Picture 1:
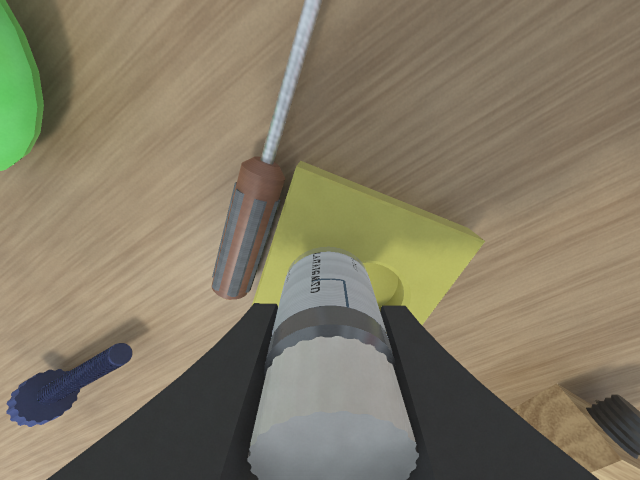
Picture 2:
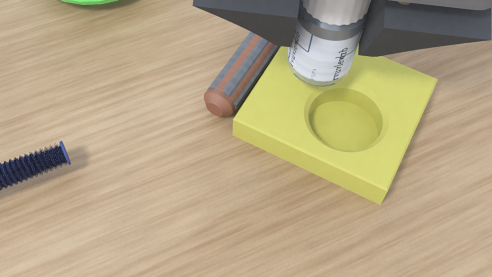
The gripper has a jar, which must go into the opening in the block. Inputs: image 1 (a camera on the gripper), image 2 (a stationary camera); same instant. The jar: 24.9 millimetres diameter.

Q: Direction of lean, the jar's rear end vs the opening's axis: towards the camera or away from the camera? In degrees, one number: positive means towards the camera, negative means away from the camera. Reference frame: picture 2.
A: -1
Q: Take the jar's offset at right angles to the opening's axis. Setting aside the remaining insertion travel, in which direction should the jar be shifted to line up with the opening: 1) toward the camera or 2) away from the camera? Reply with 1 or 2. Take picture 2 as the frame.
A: 1
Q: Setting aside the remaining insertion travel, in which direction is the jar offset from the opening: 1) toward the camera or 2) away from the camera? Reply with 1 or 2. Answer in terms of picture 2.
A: 2
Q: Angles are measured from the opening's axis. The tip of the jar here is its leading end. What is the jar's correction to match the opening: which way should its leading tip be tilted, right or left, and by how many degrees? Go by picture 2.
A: Right, 2 degrees
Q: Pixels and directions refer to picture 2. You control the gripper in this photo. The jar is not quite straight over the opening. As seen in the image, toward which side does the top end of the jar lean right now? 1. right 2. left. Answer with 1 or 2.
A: 1
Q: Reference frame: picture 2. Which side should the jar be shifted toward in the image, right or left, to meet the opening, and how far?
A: Right, 16.0 mm
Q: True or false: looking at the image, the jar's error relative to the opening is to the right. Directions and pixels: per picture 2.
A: False
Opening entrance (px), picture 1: [364, 300]
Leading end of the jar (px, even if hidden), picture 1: [327, 280]
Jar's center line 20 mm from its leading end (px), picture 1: [328, 327]
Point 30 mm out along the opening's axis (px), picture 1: [377, 372]
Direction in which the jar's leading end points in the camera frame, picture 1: [-0.01, -0.43, 0.90]
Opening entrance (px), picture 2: [346, 115]
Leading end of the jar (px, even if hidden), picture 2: [317, 64]
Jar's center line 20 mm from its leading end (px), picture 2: [327, 29]
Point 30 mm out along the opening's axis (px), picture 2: [361, 67]
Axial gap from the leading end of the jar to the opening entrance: 10.4 mm
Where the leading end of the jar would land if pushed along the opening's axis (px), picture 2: [314, 80]
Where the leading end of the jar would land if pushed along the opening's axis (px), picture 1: [327, 263]
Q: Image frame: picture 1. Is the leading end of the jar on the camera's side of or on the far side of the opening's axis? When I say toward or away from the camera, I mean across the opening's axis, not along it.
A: Camera's side
